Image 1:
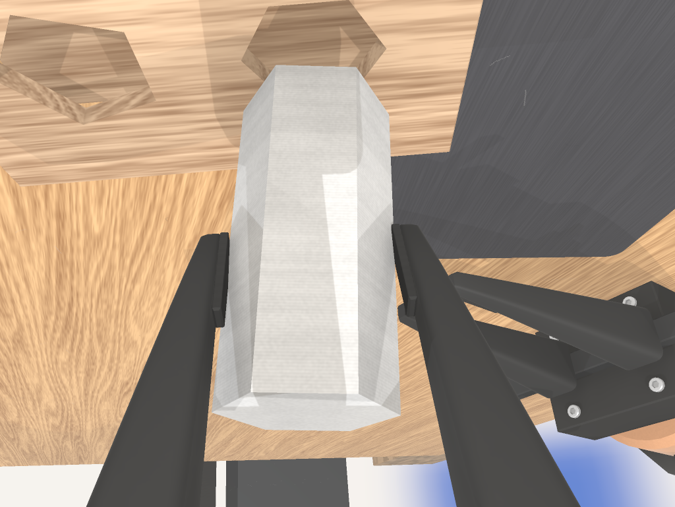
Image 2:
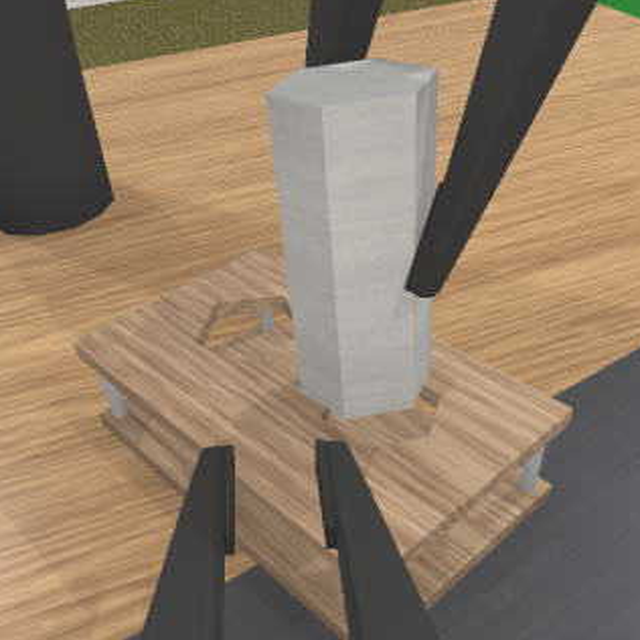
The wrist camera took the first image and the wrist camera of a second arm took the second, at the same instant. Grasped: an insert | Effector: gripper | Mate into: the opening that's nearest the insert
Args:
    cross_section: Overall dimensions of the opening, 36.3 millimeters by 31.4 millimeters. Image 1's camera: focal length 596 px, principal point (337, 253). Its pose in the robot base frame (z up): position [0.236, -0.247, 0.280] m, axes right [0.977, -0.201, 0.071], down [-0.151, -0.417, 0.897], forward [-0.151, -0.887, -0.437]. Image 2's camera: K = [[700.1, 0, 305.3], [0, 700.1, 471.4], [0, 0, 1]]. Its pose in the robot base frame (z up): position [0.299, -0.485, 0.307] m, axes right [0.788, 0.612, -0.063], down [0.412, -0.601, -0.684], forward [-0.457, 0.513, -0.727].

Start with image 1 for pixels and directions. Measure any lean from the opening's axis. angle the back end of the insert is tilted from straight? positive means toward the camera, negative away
+1.7°
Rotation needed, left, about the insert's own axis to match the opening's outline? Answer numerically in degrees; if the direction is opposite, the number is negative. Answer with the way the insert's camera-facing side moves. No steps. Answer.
3.8
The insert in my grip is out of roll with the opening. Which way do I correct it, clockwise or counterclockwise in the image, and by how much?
Counterclockwise, by 3.8°.
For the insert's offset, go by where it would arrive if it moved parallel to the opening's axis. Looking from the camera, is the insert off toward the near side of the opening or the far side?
Far side
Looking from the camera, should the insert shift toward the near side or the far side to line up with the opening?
Near side
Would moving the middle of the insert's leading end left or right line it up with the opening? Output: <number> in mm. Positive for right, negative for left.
0.3
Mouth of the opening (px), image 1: (313, 54)
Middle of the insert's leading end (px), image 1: (316, 112)
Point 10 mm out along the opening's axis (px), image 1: (315, 85)
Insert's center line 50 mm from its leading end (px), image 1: (310, 299)
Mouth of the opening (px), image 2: (381, 406)
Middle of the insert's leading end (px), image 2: (365, 379)
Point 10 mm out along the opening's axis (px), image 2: (381, 379)
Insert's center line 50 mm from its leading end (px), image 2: (357, 196)
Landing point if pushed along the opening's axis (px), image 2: (365, 415)
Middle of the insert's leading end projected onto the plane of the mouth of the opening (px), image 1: (313, 71)
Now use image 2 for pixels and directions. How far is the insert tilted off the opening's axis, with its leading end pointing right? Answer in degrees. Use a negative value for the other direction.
2.1
